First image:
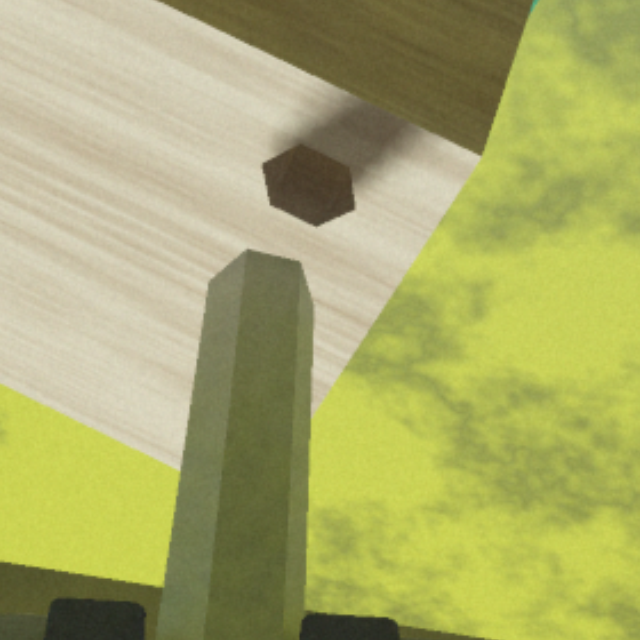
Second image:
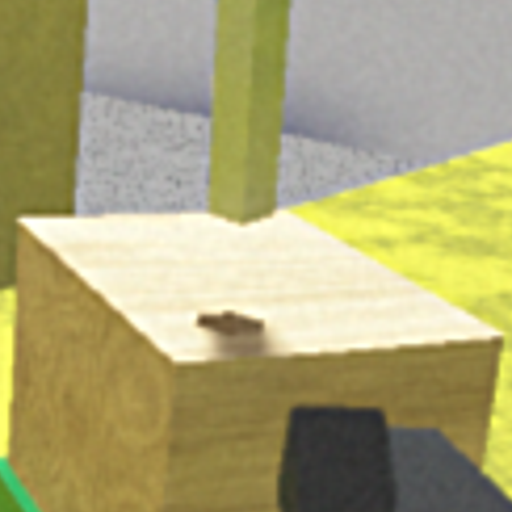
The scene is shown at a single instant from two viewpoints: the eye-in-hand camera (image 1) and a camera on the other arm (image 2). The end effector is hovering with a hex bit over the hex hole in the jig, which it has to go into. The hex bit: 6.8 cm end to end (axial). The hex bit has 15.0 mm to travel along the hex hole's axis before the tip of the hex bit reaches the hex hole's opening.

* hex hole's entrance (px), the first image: [308, 186]
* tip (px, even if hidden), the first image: [261, 290]
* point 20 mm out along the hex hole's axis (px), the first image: [244, 329]
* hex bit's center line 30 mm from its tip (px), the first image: [241, 516]
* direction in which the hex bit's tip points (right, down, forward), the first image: [0.11, -0.57, 0.81]
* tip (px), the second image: [240, 208]
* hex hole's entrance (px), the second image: [229, 322]
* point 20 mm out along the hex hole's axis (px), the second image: [244, 168]
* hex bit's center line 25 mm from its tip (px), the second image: [251, 24]
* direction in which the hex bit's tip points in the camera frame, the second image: [0.01, 0.87, 0.49]
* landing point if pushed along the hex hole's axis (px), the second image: [229, 322]
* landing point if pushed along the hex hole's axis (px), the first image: [308, 186]

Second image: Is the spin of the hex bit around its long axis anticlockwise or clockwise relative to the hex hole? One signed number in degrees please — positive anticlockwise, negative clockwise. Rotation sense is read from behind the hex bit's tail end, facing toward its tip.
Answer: 7

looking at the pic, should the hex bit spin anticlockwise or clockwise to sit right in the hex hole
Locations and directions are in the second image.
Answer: clockwise

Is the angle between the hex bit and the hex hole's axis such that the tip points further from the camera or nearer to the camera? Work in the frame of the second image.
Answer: further

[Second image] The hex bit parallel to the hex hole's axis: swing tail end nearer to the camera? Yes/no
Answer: no

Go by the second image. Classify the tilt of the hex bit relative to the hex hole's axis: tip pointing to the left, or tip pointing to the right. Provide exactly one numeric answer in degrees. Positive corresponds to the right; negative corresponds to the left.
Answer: 1

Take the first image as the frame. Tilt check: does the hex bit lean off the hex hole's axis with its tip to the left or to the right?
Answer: left
